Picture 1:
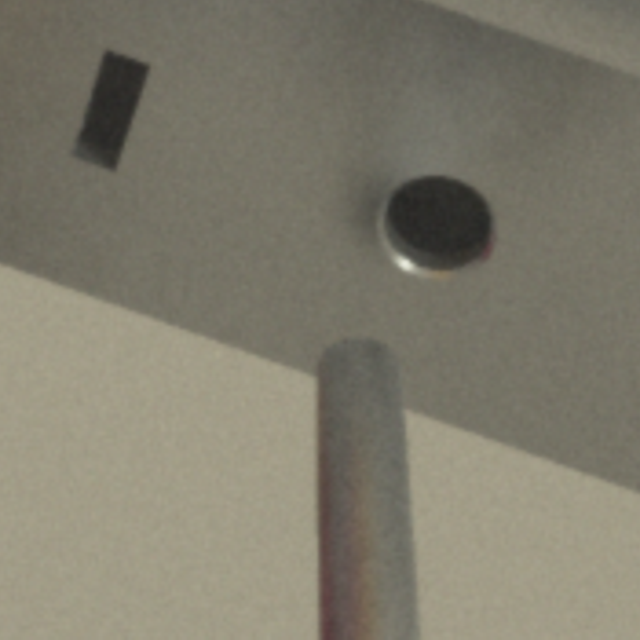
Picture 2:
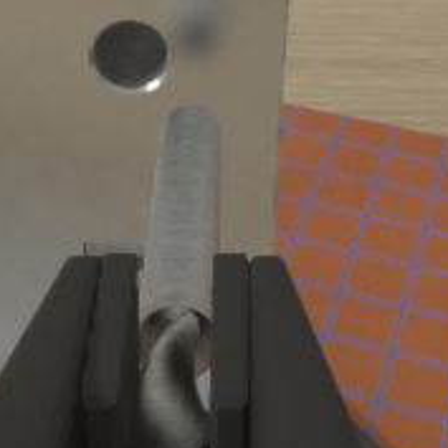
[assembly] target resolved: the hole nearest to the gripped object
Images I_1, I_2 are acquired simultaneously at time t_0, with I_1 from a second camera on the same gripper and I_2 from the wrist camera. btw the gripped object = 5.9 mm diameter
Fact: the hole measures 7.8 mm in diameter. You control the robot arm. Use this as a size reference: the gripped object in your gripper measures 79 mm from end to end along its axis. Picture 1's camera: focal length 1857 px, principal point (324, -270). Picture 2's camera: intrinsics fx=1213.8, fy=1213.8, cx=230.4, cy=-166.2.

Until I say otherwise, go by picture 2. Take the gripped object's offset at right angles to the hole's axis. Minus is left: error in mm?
6.9 mm
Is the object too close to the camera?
No.
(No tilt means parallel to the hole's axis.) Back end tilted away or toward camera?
toward
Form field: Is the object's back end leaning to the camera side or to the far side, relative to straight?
The back end leans 8° to the camera side.
